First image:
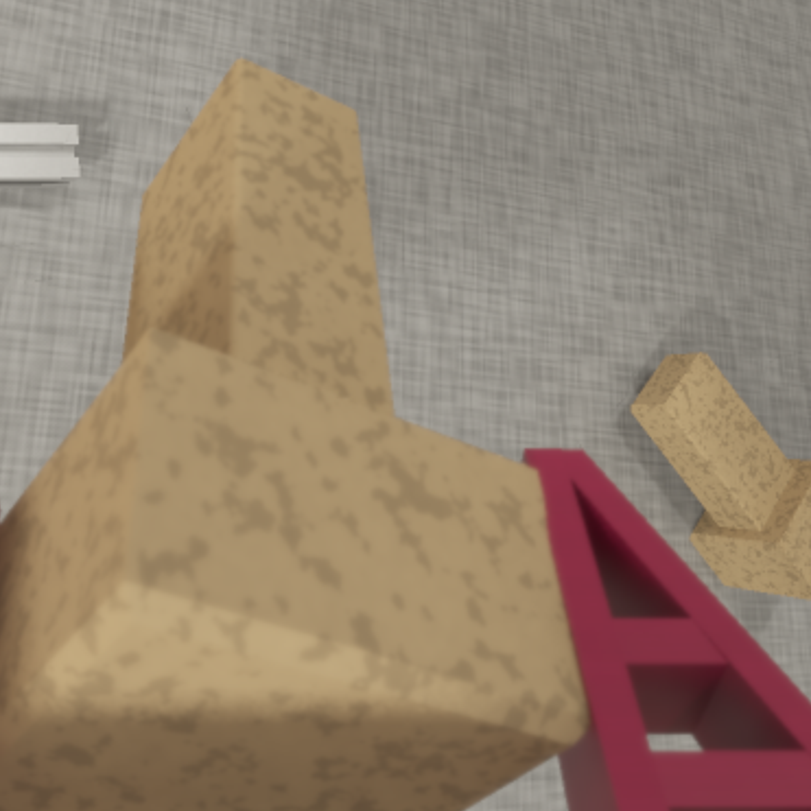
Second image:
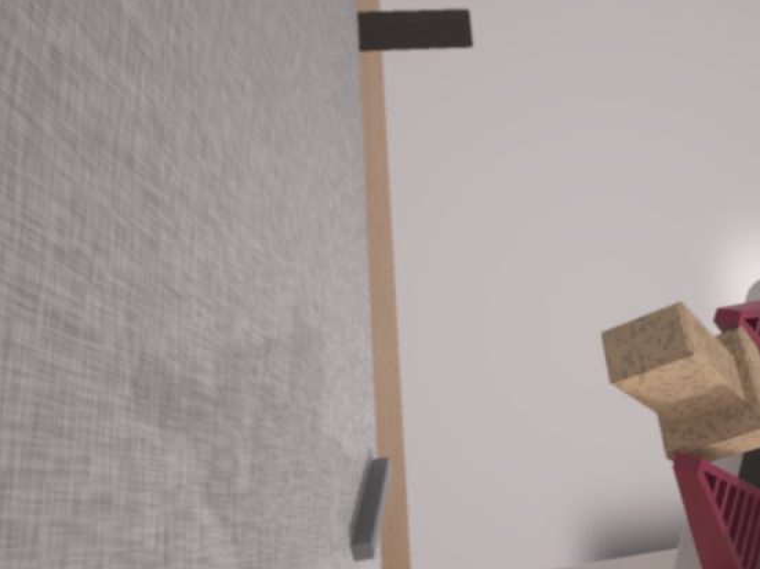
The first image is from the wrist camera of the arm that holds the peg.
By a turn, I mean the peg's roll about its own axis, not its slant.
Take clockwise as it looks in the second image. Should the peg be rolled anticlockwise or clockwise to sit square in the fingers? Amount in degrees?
30° clockwise
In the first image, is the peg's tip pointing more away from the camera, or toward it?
away
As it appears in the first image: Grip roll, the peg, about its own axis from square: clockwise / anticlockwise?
clockwise
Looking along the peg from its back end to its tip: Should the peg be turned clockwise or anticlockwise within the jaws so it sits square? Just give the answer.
anticlockwise
